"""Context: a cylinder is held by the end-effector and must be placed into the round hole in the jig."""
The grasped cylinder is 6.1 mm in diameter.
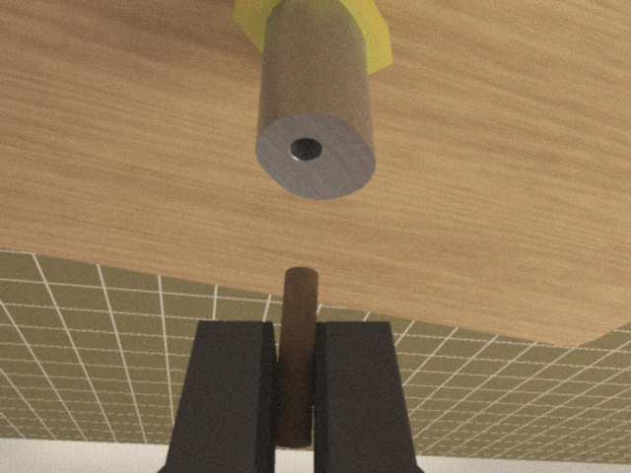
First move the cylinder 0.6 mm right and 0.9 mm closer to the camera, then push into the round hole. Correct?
Not yet. Tilt the cylinder's rear end 2° right, pivoting on its leading end. Then make that move, and slide it straight in.
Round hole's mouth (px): [306, 150]
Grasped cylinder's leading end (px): [301, 275]
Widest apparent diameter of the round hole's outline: 32 px
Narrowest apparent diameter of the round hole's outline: 22 px
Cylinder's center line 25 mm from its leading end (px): [293, 415]
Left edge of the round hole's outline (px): [289, 149]
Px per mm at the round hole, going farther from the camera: 3.3
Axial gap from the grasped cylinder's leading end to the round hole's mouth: 29.5 mm
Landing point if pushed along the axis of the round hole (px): [303, 153]
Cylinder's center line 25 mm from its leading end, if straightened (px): [299, 415]
